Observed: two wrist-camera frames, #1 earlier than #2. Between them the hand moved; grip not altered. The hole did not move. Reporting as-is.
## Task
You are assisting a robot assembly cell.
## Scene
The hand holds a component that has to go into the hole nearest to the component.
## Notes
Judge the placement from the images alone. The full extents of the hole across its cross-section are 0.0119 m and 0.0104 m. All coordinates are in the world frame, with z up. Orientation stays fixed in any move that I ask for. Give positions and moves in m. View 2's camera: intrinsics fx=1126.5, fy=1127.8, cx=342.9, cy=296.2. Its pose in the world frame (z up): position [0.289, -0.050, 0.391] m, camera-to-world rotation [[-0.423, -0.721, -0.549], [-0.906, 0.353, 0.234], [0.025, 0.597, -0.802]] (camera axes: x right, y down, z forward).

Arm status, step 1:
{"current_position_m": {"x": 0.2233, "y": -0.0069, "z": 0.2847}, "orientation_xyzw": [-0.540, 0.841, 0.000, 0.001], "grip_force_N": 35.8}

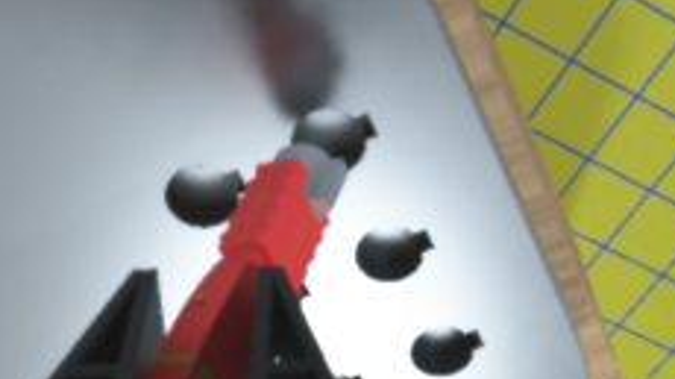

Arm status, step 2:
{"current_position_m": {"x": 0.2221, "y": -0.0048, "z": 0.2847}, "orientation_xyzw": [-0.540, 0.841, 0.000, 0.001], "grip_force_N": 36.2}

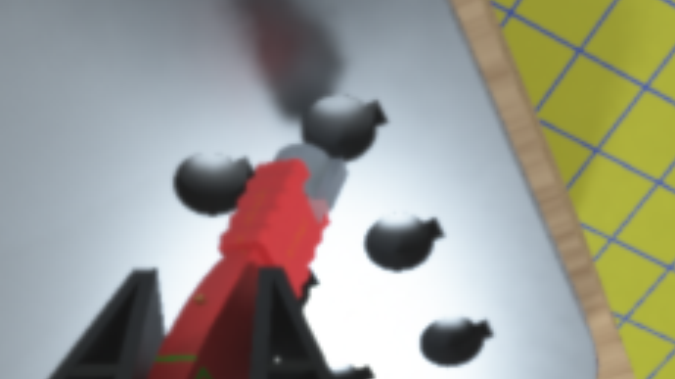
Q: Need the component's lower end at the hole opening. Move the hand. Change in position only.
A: {"x": -0.0005, "y": -0.0047, "z": -0.0079}
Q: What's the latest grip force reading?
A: 36.2 N
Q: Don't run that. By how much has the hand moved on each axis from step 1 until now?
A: {"x": -0.0012, "y": 0.0021, "z": 0.0000}
